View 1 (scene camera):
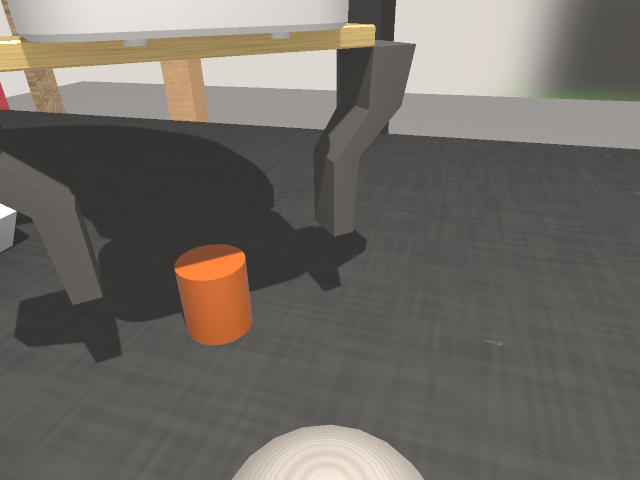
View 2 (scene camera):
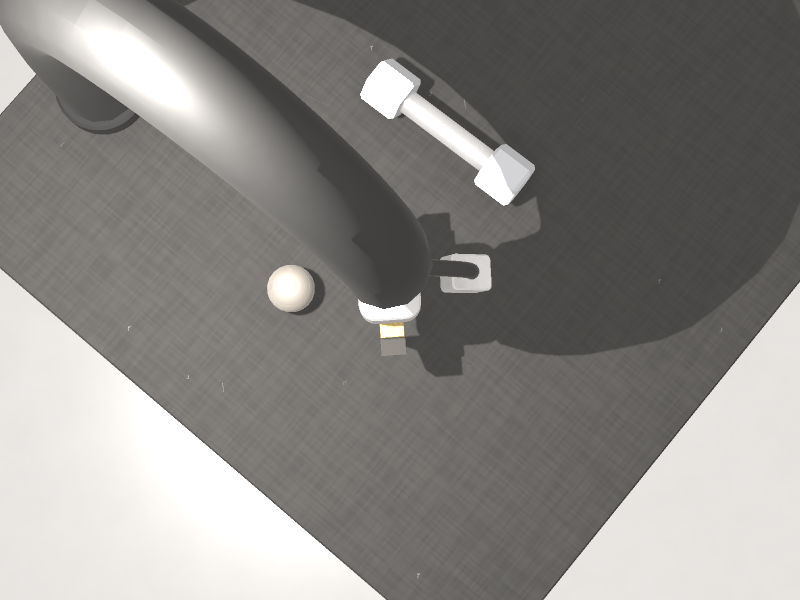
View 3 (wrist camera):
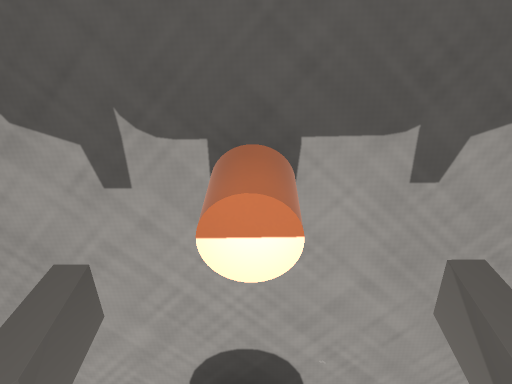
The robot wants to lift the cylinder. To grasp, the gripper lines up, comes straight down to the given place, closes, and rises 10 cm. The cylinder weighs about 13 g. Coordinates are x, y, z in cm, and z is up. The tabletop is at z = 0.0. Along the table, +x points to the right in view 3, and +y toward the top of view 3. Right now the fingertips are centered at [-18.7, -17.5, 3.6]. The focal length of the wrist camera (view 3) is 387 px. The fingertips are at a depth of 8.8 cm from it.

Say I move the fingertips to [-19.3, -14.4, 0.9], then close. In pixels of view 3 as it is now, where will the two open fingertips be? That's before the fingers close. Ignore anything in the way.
[86, 123] and [399, 116]

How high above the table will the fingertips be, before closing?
0.9 cm

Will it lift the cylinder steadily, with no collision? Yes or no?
No

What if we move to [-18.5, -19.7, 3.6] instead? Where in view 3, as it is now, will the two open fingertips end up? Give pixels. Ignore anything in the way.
[120, 354] and [427, 353]

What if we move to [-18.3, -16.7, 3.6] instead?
[108, 262] and [468, 258]
